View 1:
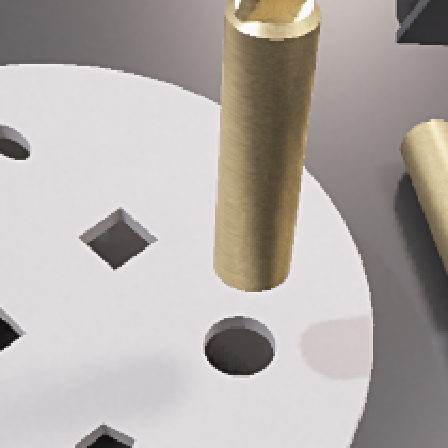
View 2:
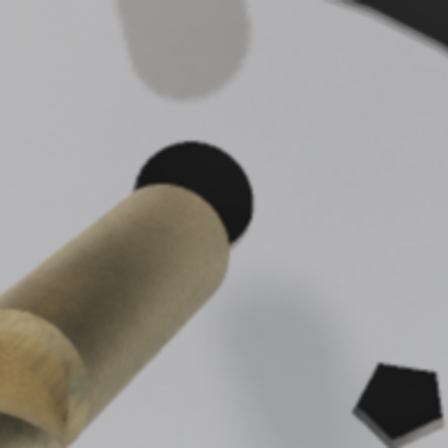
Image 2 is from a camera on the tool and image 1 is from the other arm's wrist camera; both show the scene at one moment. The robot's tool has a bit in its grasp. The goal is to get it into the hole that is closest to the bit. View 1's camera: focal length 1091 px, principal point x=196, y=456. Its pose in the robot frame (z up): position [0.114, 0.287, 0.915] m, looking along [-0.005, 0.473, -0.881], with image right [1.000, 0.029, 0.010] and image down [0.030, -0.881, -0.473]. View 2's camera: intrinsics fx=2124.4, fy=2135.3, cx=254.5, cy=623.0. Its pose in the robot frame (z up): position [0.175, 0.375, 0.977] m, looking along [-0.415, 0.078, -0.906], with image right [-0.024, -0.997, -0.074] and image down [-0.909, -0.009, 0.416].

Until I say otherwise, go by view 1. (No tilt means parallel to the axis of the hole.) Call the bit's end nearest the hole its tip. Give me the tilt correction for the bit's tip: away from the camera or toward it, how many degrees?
Away from the camera, 9°
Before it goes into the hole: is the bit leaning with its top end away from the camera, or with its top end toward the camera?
away
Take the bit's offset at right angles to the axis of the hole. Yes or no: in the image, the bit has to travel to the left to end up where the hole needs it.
Yes
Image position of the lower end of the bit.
x=251, y=270
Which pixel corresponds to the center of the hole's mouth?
x=239, y=346
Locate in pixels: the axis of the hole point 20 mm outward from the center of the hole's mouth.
x=244, y=279
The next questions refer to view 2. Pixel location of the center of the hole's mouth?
x=192, y=203
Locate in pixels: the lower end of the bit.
x=170, y=246
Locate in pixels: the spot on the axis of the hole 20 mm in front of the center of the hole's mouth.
x=172, y=250
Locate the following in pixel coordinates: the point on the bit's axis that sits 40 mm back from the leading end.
x=38, y=365
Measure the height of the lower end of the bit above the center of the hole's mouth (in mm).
22.3 mm
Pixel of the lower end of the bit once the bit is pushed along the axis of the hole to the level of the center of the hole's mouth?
x=192, y=194
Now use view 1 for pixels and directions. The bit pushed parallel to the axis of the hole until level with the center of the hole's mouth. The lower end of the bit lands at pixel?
x=244, y=346
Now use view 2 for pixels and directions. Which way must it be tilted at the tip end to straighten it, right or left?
left
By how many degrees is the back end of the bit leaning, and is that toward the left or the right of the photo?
9°, toward the left.
